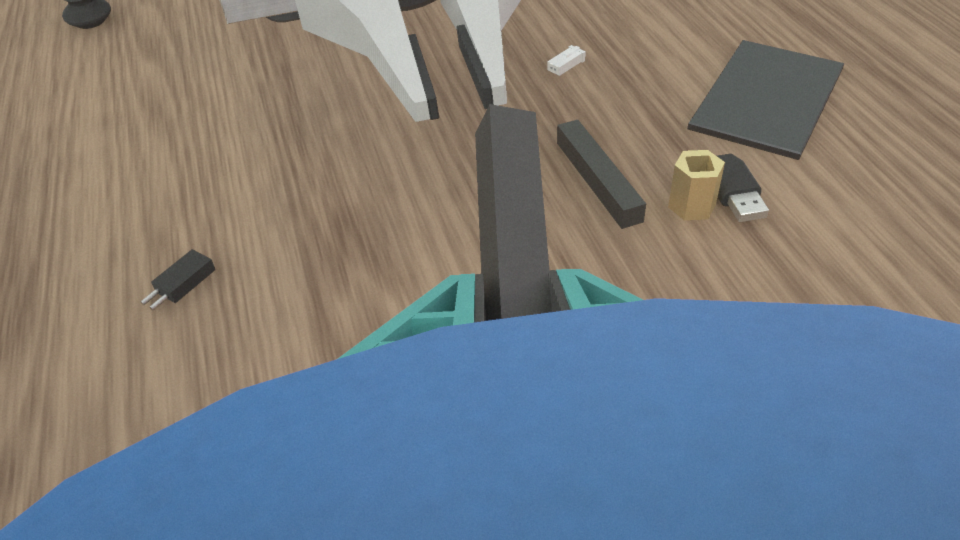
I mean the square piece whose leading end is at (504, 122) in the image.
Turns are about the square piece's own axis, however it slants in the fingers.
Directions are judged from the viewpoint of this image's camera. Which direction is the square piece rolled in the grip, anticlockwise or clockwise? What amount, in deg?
Clockwise, 19°
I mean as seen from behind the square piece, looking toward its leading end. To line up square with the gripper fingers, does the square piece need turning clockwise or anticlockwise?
Anticlockwise
